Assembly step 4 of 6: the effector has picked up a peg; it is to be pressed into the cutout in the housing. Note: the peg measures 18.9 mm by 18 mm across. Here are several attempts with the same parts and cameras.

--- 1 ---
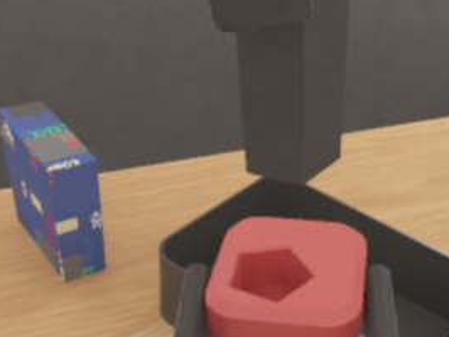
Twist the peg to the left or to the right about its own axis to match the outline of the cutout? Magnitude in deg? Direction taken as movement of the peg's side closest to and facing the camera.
left, 4°

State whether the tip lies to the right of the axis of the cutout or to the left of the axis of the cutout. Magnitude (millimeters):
right, 4.6 mm

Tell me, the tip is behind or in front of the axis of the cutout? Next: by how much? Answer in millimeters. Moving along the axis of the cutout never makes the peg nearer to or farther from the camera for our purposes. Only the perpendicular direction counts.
in front, 0.9 mm

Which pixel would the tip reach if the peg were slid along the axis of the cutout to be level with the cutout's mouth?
(290, 273)

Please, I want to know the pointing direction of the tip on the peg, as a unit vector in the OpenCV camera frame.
[-0.01, 0.70, 0.72]

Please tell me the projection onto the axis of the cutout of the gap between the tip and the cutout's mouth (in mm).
29.6 mm

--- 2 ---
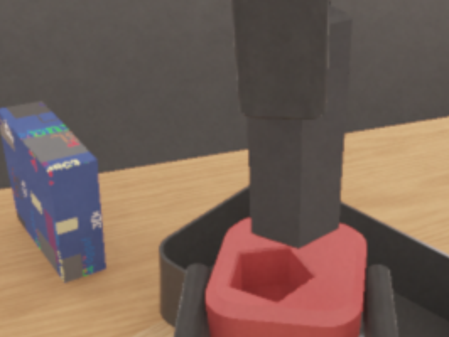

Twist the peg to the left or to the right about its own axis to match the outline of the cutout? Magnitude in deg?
right, 4°

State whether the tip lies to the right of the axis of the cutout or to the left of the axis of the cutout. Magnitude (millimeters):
right, 5.3 mm

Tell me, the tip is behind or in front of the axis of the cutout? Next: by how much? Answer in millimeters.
behind, 0.1 mm

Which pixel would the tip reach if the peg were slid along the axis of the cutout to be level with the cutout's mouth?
(293, 270)

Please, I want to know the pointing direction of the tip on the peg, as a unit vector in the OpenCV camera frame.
[-0.02, 0.80, 0.60]

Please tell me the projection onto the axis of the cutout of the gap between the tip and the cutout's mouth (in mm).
12.5 mm

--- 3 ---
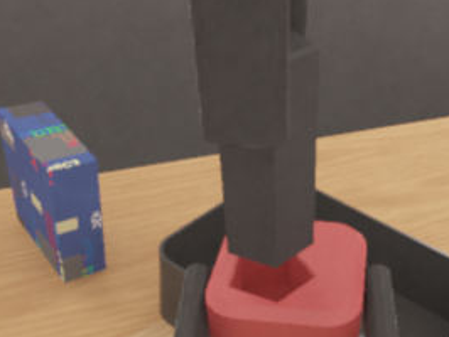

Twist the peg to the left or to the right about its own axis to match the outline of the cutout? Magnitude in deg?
0°

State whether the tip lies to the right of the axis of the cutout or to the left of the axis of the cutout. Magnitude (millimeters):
left, 0.1 mm

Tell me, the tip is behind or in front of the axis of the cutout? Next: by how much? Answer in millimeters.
0.0 mm

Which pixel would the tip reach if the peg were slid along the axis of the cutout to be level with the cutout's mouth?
(269, 271)

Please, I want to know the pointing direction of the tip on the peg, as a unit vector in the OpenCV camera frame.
[-0.02, 0.75, 0.66]

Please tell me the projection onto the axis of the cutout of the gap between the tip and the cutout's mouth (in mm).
8.2 mm

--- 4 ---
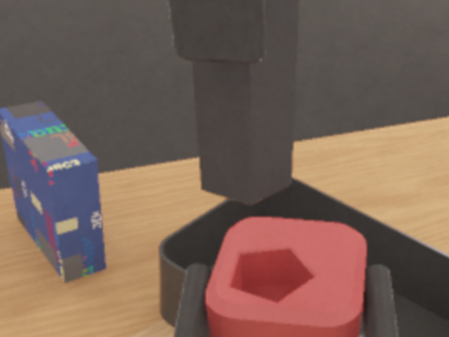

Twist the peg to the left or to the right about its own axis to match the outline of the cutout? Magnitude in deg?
0°

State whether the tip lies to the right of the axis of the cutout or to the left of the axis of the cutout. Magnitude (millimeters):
left, 4.6 mm

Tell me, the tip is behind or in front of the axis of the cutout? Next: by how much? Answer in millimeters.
behind, 3.9 mm

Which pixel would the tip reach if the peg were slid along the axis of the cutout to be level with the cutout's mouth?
(249, 261)

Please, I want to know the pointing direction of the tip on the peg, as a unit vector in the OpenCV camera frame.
[-0.05, 0.75, 0.65]

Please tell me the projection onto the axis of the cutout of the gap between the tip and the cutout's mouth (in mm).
21.6 mm

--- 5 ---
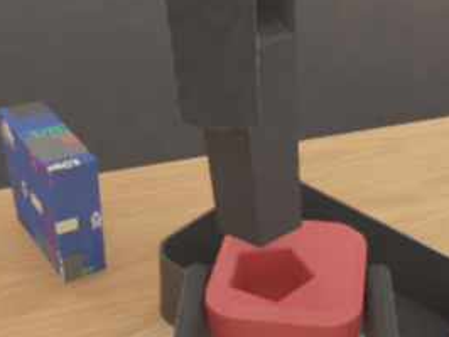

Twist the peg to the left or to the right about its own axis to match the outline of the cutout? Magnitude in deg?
right, 8°

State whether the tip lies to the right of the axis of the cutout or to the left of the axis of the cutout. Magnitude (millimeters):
left, 1.9 mm

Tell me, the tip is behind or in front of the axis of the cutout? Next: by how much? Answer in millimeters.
behind, 7.3 mm

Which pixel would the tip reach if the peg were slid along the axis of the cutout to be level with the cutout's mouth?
(261, 251)

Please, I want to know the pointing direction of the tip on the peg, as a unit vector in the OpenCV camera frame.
[0.03, 0.74, 0.67]

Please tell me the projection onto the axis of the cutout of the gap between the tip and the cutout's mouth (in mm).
8.1 mm

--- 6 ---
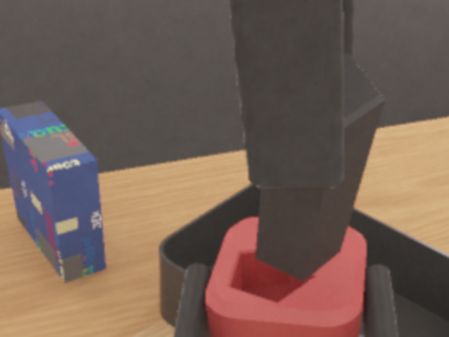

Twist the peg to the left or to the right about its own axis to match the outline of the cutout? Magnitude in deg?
0°

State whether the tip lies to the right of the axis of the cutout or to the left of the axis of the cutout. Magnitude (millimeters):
right, 5.7 mm

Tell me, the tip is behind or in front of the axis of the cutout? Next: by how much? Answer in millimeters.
in front, 2.2 mm

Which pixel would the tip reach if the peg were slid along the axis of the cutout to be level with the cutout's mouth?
(295, 277)

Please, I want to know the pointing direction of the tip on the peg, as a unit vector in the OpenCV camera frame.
[-0.12, 0.52, 0.84]

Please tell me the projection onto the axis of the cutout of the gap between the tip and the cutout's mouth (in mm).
9.1 mm

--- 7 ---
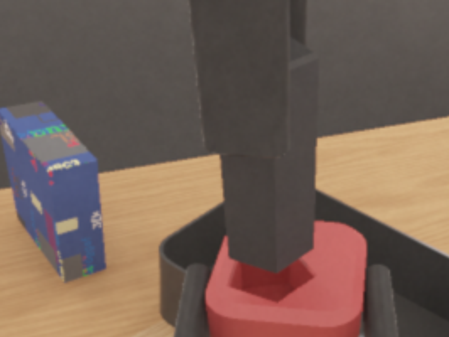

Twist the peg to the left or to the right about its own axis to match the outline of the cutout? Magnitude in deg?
0°

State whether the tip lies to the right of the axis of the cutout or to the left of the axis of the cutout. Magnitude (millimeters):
0.0 mm

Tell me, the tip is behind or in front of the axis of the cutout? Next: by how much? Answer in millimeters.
0.0 mm

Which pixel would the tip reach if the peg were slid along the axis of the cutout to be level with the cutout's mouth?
(270, 271)

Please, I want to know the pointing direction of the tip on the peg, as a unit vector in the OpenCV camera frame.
[-0.01, 0.75, 0.67]

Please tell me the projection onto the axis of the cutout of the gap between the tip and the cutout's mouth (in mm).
6.8 mm

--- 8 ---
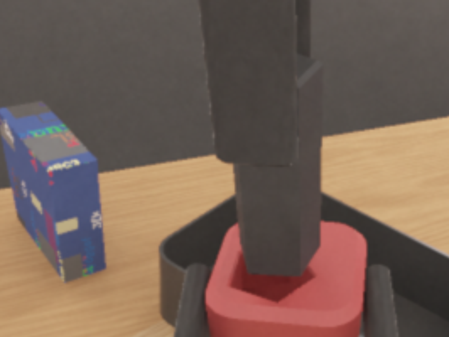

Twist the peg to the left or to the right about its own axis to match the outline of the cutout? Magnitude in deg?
left, 20°

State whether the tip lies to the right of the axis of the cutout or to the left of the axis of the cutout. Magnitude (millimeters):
right, 2.0 mm

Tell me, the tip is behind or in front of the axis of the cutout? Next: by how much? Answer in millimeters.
behind, 2.0 mm

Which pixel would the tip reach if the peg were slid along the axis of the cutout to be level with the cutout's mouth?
(278, 265)

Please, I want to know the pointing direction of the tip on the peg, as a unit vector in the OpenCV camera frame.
[0.00, 0.75, 0.66]

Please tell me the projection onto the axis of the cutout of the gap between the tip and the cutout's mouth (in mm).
3.1 mm
